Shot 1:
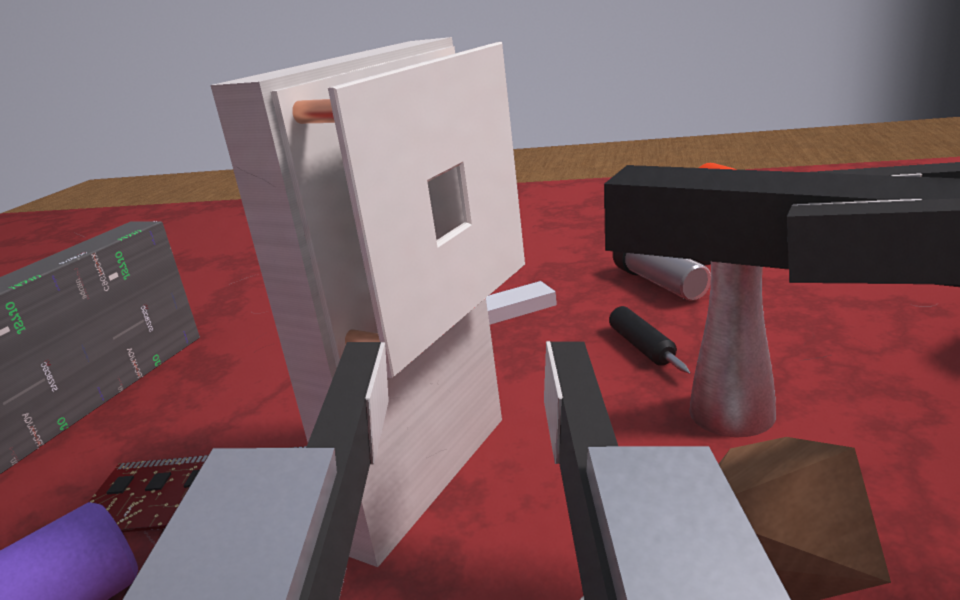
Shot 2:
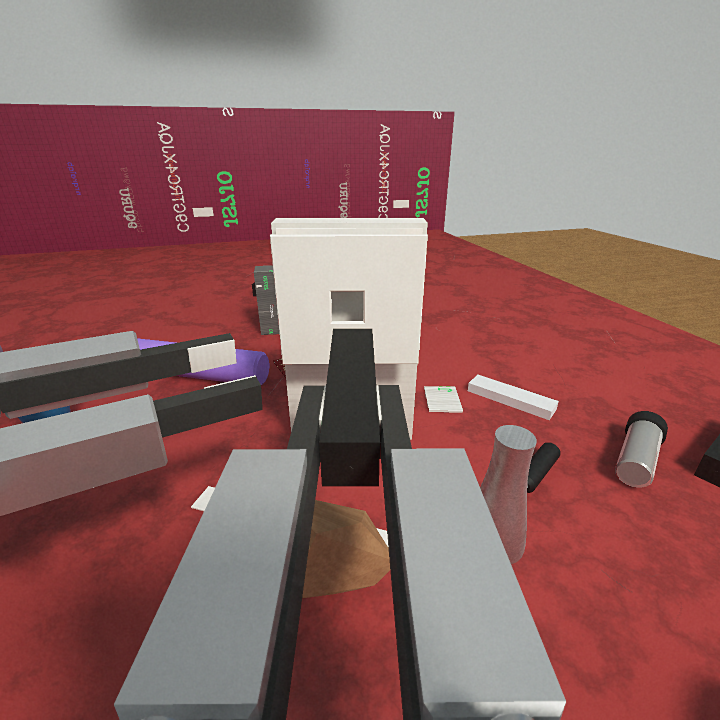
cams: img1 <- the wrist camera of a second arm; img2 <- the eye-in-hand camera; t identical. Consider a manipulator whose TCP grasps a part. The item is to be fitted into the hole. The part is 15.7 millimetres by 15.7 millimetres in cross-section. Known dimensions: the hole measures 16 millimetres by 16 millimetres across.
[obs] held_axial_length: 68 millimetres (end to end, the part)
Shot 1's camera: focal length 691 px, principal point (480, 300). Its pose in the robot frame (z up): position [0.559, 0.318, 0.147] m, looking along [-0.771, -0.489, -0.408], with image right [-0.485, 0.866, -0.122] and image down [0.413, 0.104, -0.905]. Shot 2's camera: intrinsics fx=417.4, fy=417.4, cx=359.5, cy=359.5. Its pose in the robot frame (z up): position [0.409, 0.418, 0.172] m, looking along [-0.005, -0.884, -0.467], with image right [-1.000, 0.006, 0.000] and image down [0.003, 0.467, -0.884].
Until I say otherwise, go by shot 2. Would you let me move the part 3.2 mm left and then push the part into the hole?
Yes. It's already straight, so go ahead.
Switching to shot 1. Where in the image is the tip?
(616, 207)
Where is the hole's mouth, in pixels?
(450, 203)
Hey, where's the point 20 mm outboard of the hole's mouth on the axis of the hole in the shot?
(519, 206)
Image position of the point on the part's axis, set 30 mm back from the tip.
(752, 216)
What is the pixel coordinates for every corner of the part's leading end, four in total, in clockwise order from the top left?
(603, 183), (626, 164), (627, 227), (605, 250)
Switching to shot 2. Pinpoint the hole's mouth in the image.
(347, 307)
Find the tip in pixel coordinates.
(352, 346)
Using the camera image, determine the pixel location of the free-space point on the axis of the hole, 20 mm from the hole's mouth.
(346, 323)
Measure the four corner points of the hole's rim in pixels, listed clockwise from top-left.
(330, 292), (363, 292), (363, 322), (331, 322)
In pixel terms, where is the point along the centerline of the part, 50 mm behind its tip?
(351, 422)
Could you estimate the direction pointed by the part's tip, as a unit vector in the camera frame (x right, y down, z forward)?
[0.00, -0.49, 0.87]
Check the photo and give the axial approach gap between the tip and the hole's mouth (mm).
43.5 mm
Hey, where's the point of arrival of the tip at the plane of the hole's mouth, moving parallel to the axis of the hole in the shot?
(353, 307)
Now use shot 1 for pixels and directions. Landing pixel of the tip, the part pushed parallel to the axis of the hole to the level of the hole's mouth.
(457, 200)
